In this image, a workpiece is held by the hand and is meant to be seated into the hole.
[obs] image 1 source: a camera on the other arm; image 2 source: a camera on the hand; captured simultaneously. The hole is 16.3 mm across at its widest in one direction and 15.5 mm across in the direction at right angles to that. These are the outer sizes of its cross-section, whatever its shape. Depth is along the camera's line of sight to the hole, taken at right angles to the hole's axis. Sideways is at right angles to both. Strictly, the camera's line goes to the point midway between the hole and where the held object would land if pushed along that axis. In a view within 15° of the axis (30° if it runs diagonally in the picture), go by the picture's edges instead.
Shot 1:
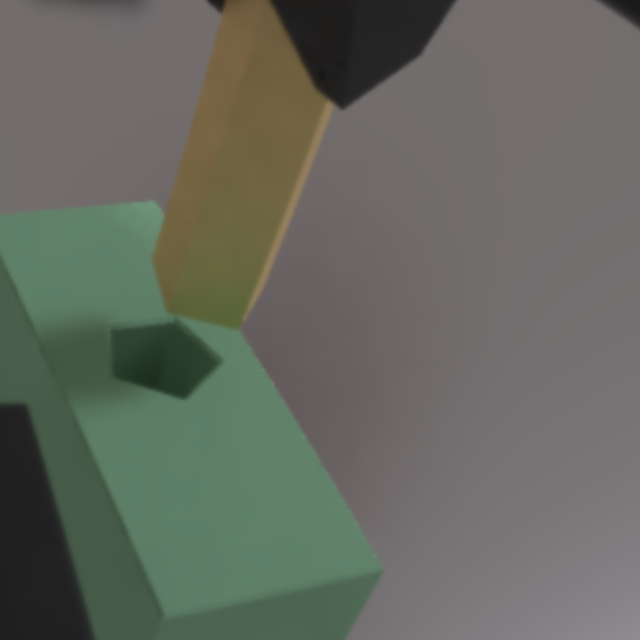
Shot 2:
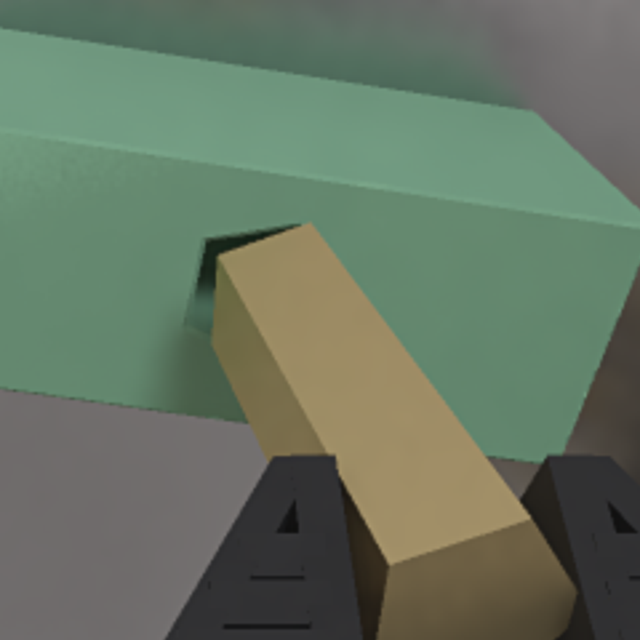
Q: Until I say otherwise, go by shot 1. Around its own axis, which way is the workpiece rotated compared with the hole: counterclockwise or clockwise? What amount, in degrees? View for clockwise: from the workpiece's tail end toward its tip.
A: counterclockwise, 8.8 degrees

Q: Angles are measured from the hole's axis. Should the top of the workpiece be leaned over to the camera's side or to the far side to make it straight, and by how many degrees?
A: To the far side, 5.9 degrees.

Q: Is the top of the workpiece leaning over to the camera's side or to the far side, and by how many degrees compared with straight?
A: To the camera's side, 5.9 degrees.

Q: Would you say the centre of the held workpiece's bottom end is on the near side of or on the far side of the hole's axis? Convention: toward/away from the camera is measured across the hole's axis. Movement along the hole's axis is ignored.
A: far side

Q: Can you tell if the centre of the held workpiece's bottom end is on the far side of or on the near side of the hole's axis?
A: far side
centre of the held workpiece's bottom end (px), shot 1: [206, 286]
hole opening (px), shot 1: [161, 354]
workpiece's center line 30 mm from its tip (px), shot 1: [267, 109]
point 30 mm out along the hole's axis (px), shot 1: [205, 176]
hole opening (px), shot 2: [256, 294]
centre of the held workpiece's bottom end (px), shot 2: [278, 297]
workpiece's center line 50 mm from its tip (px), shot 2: [441, 563]
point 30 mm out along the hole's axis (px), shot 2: [292, 412]
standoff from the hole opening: 11.8 mm
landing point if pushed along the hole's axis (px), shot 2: [264, 257]
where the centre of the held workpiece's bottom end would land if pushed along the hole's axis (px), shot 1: [188, 350]

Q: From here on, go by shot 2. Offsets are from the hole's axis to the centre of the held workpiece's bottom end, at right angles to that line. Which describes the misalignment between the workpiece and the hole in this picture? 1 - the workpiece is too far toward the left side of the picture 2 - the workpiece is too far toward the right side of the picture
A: 2

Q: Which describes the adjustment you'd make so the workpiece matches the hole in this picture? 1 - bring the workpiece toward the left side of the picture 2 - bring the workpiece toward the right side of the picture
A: 1

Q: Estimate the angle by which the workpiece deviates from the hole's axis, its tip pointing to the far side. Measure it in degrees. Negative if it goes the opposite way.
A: -3.6
